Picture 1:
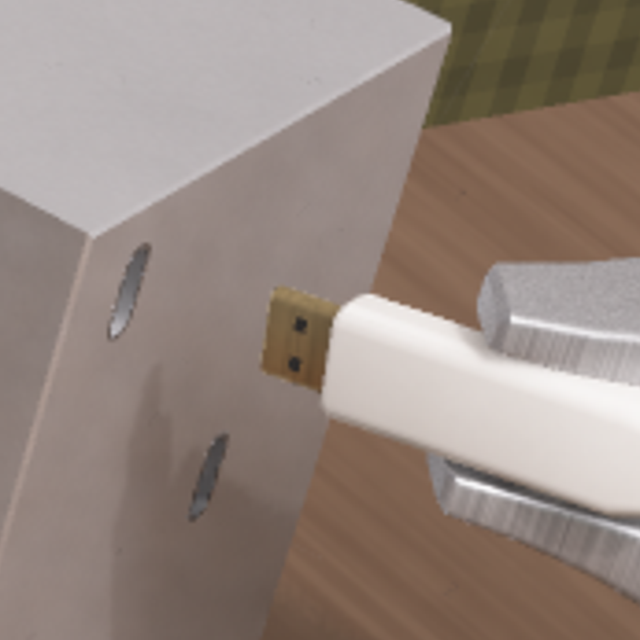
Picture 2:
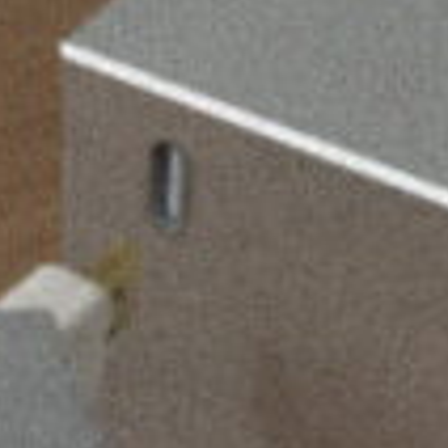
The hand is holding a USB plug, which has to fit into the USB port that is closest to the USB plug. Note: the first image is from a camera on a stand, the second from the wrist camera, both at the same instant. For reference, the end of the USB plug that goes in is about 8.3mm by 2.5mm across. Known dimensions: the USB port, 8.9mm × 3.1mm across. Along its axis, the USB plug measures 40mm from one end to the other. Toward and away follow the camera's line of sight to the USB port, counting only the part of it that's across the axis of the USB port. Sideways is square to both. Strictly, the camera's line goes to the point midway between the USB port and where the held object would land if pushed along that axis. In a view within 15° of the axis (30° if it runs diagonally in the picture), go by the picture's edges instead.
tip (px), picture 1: [270, 328]
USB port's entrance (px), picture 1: [128, 291]
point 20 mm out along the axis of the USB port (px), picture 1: [325, 395]
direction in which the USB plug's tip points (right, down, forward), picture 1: [-0.78, -0.29, 0.56]
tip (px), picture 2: [124, 285]
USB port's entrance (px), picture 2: [169, 189]
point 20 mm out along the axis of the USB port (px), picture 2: [19, 341]
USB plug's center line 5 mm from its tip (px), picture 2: [86, 317]
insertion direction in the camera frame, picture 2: [0.63, -0.63, 0.46]
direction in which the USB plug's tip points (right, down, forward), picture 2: [0.63, -0.52, 0.58]
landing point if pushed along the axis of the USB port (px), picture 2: [210, 195]
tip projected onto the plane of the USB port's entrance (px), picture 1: [154, 267]
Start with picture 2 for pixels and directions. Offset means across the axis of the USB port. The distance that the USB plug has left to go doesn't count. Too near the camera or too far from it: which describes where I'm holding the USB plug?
Too near the camera.
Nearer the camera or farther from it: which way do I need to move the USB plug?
Farther from it.
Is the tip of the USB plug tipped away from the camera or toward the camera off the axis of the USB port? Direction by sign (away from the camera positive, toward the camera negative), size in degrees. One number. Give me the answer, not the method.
8
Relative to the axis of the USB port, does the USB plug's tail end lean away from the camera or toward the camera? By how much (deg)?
8° toward
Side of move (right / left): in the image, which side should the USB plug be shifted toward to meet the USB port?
Left
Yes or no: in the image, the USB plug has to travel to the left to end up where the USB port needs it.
Yes
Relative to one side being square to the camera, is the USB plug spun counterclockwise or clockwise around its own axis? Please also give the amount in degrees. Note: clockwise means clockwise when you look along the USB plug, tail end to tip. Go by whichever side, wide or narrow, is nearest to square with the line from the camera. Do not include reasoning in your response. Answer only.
31° counterclockwise
